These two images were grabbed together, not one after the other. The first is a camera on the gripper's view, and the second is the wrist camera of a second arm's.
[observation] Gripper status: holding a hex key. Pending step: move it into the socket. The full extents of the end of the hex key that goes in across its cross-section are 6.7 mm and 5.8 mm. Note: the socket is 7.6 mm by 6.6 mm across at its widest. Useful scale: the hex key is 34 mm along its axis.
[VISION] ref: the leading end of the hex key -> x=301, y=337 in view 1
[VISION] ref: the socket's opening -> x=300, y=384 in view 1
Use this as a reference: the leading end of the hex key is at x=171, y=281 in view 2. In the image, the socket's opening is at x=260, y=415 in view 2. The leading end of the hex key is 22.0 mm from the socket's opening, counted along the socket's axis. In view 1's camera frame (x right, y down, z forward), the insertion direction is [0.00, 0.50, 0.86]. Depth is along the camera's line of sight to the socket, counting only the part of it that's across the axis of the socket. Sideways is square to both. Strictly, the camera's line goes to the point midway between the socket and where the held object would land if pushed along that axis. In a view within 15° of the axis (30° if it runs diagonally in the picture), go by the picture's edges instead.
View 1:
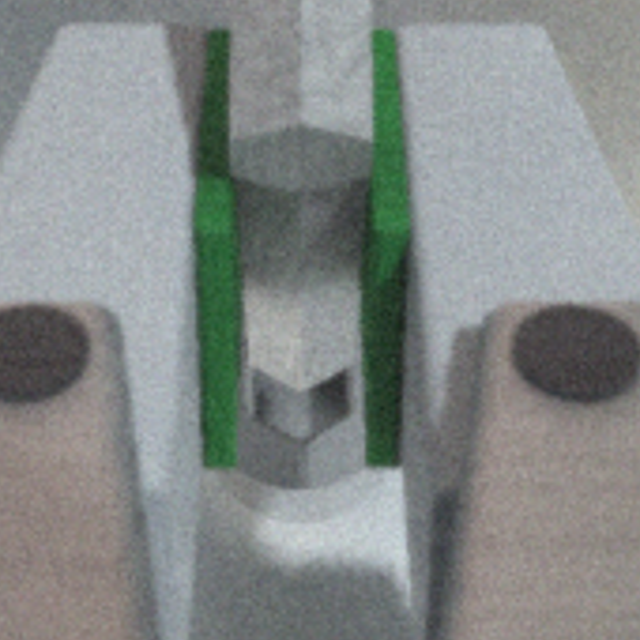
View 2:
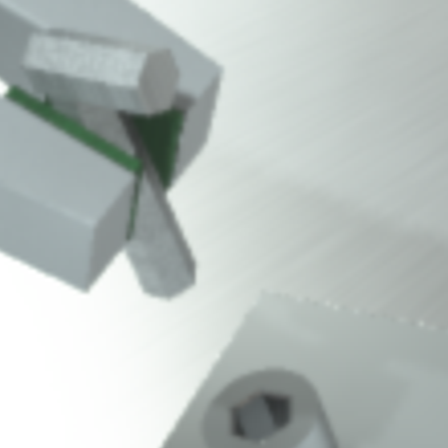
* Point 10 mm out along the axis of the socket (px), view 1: x=300, y=335
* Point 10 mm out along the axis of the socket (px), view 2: x=235, y=360
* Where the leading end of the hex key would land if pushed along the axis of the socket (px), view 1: x=301, y=447
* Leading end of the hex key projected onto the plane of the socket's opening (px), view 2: x=230, y=406
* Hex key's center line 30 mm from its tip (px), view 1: x=301, y=96
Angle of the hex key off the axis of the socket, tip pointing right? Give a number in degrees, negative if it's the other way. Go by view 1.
0
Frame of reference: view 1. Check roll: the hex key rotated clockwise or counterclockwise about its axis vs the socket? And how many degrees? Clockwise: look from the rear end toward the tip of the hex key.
Clockwise, 3 deg
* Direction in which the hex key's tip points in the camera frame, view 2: [0.25, 0.66, 0.71]
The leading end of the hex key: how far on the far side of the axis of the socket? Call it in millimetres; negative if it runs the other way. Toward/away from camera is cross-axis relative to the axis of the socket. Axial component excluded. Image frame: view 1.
-4
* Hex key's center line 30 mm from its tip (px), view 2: x=74, y=72
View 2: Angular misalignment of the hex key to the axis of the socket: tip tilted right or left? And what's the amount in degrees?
0 deg
